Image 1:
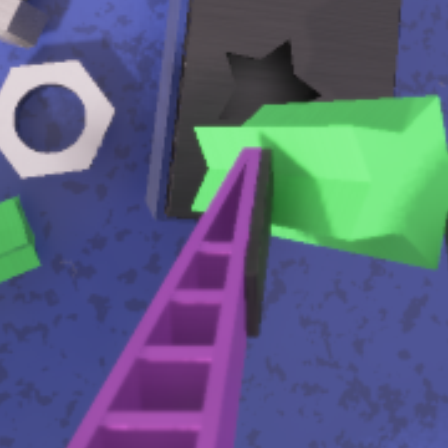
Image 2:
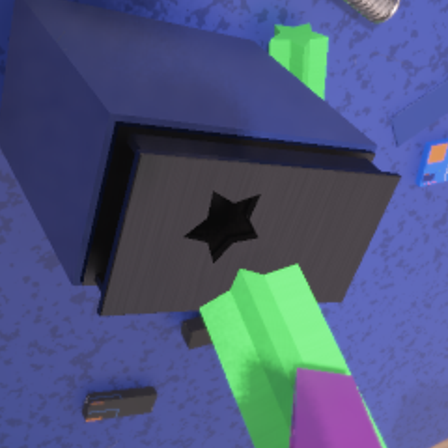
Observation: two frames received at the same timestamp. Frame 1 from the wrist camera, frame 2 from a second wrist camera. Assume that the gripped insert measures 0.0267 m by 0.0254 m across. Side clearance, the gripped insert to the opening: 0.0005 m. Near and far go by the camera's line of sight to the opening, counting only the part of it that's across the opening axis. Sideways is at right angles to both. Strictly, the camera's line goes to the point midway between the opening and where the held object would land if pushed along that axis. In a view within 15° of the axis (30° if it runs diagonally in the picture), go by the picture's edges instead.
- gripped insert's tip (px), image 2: (252, 293)
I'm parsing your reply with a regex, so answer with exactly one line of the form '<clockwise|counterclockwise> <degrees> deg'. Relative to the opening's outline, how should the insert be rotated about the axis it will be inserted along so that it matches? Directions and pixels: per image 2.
clockwise 4 deg
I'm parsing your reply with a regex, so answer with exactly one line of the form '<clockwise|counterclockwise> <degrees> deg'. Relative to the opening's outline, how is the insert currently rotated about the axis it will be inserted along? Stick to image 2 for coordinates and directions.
counterclockwise 4 deg
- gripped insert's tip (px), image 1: (243, 168)
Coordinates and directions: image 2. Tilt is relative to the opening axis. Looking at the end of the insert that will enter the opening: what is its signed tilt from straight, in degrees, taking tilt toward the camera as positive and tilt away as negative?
12°
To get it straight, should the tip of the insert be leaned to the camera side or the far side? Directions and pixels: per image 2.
Lean it 12° to the far side.
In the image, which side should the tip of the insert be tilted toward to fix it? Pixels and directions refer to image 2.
Left
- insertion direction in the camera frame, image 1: [-0.24, 0.15, 0.96]
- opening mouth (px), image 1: (267, 89)
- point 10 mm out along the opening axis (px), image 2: (240, 242)
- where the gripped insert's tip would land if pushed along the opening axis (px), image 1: (220, 165)
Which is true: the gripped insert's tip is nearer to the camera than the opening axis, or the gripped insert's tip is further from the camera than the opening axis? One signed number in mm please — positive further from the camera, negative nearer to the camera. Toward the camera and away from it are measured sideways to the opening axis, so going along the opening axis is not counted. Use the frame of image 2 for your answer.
-22.2
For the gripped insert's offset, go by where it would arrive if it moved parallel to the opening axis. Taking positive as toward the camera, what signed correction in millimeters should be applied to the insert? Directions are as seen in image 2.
-22.2 mm
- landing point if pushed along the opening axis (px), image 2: (176, 194)
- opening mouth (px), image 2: (226, 225)
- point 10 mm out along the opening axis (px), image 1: (273, 87)
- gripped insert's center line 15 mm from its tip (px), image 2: (274, 343)
